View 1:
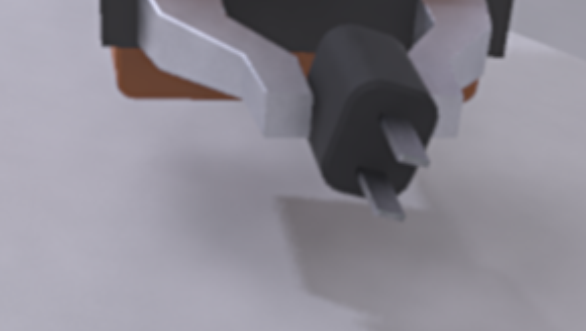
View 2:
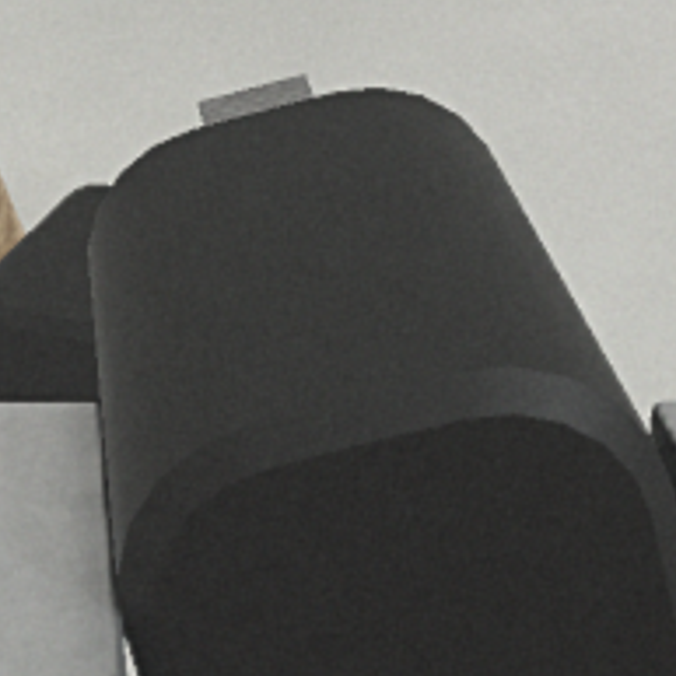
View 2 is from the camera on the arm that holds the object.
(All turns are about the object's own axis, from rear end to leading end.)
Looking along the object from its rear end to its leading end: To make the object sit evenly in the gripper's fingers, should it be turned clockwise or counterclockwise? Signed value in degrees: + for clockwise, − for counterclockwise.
16
